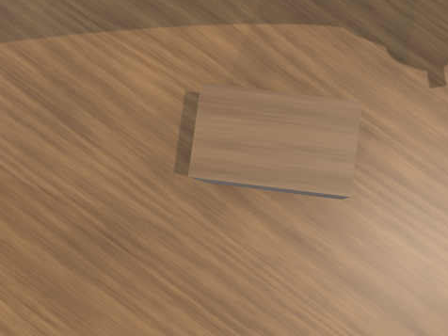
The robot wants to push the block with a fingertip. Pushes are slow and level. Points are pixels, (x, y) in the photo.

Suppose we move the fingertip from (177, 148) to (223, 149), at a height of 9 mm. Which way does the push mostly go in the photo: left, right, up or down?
right

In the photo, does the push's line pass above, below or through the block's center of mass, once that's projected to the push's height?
Through it

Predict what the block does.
It slides along with almost no turn.
